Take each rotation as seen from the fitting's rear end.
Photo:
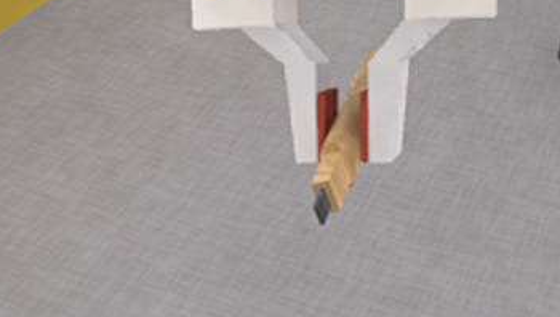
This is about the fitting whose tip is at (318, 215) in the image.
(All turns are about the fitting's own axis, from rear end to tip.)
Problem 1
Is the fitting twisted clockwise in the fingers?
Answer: Yes
